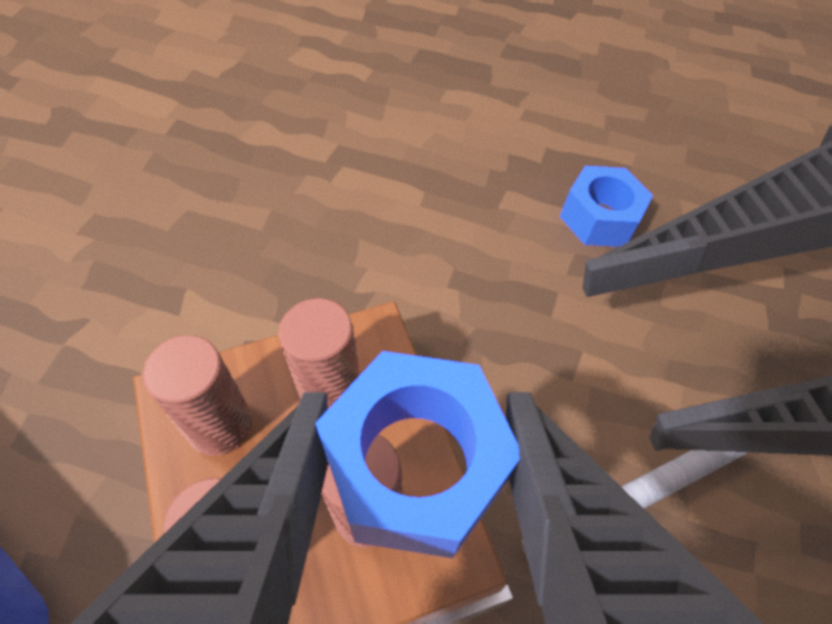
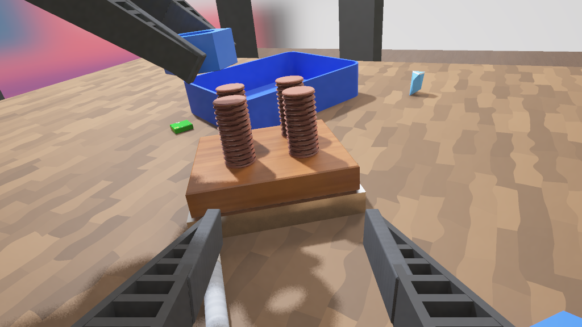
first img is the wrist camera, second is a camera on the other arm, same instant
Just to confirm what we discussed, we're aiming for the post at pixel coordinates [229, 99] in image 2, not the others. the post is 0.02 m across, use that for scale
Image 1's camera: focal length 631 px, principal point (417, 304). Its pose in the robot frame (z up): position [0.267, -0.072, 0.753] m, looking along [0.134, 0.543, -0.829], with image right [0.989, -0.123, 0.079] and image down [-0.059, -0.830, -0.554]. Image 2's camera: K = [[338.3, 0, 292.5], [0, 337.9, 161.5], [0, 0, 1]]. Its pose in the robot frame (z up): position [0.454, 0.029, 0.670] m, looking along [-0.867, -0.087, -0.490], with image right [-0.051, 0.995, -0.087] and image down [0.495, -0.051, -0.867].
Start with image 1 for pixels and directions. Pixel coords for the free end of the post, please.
(359, 468)

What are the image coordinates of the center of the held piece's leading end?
(415, 467)

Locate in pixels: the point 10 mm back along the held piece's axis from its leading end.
(417, 451)

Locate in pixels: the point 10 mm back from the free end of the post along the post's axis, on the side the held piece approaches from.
(356, 453)

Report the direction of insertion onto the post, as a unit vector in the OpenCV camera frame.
[-0.01, 0.54, 0.84]

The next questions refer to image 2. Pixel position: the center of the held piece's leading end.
(202, 68)

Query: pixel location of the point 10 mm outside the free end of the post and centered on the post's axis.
(226, 81)

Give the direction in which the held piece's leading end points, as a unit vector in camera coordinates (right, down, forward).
[0.12, 0.89, 0.43]

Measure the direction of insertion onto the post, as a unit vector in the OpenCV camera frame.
[0.10, 0.90, 0.43]

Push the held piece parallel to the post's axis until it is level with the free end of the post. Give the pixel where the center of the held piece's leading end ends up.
(210, 106)

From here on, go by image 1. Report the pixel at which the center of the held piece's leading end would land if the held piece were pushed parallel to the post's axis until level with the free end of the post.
(415, 495)

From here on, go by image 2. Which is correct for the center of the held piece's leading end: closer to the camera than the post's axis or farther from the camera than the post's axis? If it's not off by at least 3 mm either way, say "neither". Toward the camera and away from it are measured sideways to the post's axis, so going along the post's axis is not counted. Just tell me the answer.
Closer

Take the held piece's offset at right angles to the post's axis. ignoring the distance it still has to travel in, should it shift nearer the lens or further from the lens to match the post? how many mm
further from the lens, 9.3 mm

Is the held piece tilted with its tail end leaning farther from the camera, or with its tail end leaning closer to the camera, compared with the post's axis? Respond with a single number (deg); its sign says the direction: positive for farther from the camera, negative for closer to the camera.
0

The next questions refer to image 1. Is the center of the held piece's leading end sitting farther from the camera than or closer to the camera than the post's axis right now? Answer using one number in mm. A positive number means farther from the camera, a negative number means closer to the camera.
-7.8

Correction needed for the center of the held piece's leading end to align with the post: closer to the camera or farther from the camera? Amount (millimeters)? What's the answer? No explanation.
7.8 mm farther
